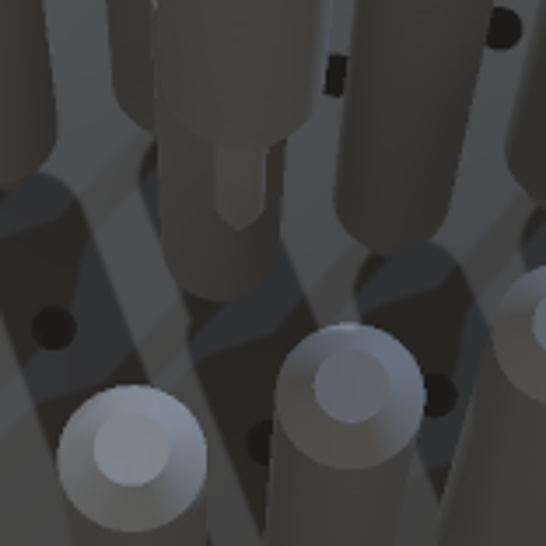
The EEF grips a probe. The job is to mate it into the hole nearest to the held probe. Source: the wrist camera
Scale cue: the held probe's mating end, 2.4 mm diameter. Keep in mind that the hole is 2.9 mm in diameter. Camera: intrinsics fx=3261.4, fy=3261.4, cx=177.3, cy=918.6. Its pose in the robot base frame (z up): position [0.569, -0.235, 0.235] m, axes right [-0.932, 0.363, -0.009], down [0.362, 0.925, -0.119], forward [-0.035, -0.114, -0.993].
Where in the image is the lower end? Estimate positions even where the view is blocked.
[239, 227]

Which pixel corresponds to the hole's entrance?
[268, 442]

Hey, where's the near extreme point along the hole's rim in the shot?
[267, 465]

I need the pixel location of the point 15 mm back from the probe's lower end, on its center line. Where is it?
[241, 113]

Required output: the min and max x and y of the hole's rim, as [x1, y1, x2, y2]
[245, 420, 291, 465]

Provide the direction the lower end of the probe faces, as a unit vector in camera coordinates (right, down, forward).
[0.01, 0.13, 0.99]

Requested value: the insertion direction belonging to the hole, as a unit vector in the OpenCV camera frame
[0.01, 0.12, 0.99]

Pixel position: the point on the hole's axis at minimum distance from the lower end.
[284, 205]

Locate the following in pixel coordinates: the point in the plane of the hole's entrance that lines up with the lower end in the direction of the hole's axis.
[232, 460]

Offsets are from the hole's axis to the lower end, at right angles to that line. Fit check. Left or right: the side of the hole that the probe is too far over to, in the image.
Left

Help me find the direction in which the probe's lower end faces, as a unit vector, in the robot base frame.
[0.00, 0.01, -1.00]

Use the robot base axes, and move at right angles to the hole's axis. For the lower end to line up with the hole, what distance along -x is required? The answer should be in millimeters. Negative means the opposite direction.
2.5

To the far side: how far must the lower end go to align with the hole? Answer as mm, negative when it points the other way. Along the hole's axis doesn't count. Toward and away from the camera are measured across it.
1.2

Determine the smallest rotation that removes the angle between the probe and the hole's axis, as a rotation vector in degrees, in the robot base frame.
[-1, 0, 0]

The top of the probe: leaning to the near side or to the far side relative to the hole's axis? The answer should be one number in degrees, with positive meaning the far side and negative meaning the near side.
1

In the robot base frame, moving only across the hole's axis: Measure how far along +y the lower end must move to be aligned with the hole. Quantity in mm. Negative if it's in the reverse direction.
-0.2

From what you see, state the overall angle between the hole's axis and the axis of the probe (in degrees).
1
